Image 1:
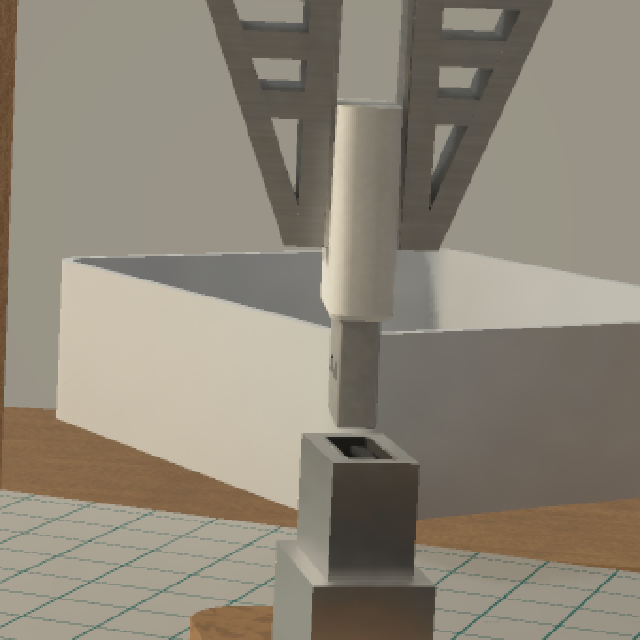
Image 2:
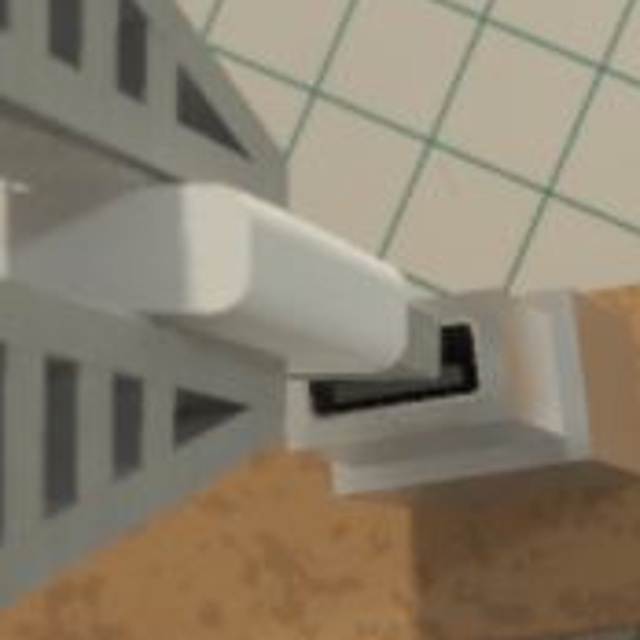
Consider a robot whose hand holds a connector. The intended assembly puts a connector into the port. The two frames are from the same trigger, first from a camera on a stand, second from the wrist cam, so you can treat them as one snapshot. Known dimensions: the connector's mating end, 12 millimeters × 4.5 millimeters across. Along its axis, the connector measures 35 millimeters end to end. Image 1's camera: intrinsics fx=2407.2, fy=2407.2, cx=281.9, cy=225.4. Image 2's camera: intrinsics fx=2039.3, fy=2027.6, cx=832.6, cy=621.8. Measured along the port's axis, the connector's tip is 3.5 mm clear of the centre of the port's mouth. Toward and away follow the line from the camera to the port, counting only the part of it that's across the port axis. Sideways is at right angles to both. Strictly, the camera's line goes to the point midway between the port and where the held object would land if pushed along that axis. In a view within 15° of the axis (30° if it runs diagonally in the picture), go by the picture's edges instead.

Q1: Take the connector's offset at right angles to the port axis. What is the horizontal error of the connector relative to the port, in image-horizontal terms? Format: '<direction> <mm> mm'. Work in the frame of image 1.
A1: left 1.0 mm
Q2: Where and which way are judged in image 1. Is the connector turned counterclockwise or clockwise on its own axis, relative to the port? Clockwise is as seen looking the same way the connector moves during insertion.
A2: Clockwise
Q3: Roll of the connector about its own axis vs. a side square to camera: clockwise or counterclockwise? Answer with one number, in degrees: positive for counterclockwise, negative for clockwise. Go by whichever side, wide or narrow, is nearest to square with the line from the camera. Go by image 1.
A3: 5
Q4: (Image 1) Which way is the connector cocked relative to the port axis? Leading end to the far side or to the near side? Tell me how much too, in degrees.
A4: Far side, 1°
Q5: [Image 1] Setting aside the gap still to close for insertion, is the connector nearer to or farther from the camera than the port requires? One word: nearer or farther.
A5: nearer
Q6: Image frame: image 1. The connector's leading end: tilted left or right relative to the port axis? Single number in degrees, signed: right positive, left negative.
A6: 0
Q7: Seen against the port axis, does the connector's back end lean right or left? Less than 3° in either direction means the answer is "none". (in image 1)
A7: none
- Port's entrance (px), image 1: [359, 447]
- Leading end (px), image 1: [351, 418]
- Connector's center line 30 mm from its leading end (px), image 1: [363, 147]
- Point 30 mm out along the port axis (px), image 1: [372, 178]
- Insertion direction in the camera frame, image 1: [-0.05, 0.99, 0.10]
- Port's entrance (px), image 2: [391, 370]
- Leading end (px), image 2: [358, 348]
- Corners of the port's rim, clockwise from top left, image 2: [304, 347], [471, 321], [480, 392], [312, 418]
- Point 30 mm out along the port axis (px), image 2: [202, 301]
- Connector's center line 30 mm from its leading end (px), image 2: [151, 267]
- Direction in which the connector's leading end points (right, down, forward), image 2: [0.15, 0.02, 0.99]
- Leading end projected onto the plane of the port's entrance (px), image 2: [377, 355]
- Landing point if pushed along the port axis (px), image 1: [350, 449]
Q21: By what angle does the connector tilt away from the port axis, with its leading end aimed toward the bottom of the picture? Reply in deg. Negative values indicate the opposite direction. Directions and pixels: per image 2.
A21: 0
